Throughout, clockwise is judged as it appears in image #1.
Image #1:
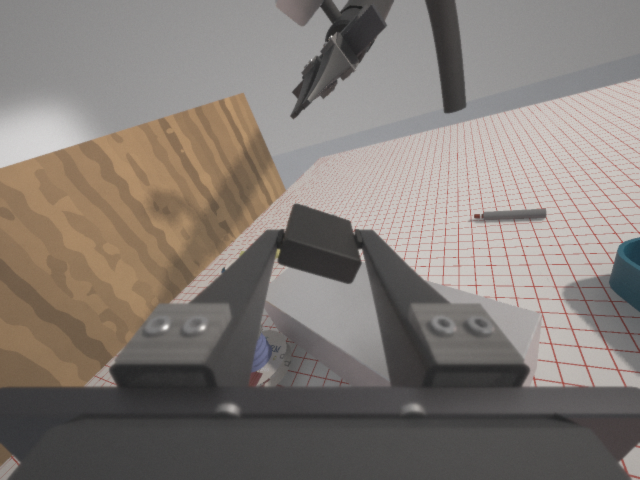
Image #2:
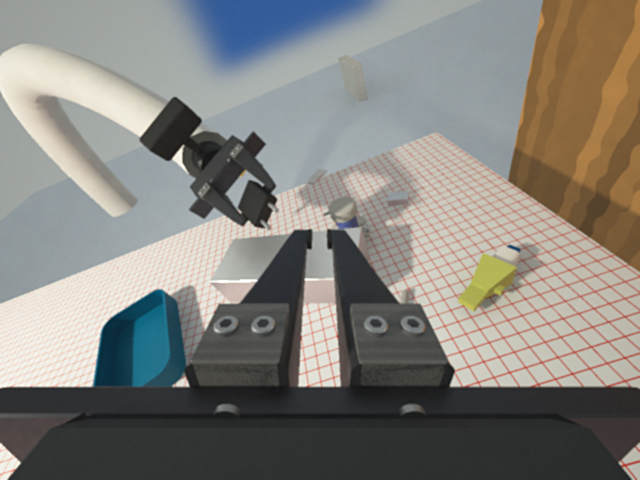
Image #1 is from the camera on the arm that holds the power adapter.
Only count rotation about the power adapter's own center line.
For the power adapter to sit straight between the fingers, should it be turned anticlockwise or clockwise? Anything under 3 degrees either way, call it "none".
anticlockwise

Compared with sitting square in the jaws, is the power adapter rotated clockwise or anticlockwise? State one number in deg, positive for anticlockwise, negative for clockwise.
-19
